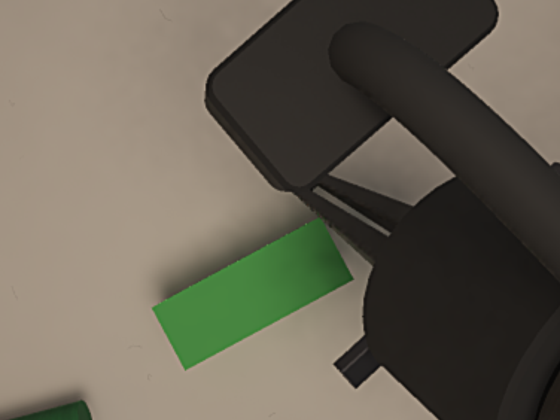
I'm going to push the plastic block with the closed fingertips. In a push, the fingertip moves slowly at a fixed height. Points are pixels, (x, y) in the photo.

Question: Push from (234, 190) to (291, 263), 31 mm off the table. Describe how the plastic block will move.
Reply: It slides, and turns clockwise by about 25° (seen from above).
